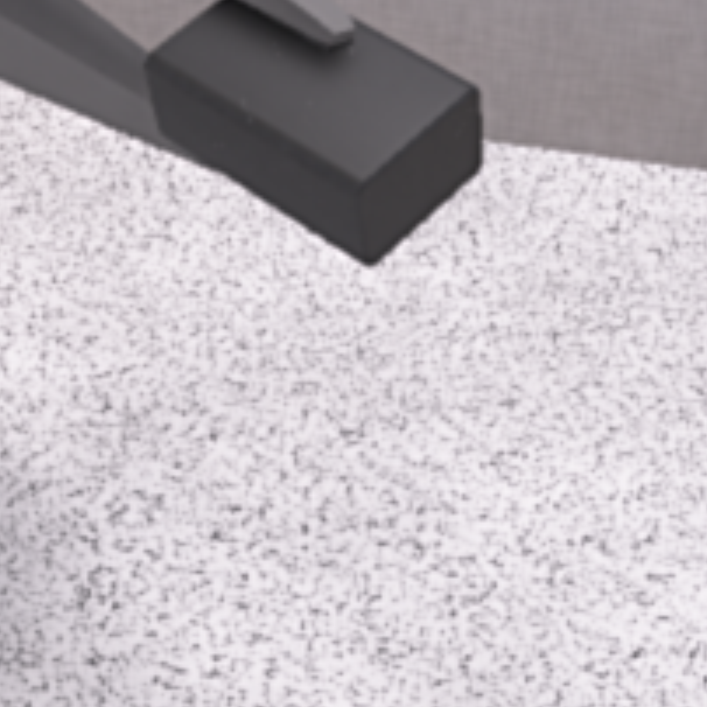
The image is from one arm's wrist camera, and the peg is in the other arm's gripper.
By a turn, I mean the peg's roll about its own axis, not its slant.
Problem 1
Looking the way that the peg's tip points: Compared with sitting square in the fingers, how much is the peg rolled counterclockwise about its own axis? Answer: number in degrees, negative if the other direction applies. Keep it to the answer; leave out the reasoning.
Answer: -25
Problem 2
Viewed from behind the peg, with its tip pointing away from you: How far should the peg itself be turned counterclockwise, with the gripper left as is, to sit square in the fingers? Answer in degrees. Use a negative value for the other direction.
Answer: 25
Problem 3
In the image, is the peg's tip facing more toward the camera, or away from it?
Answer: toward
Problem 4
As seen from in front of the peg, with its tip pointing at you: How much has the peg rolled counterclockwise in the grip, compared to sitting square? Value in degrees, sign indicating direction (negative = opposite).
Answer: 25
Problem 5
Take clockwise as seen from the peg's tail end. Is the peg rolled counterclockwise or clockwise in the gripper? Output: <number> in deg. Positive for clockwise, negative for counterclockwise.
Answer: 25
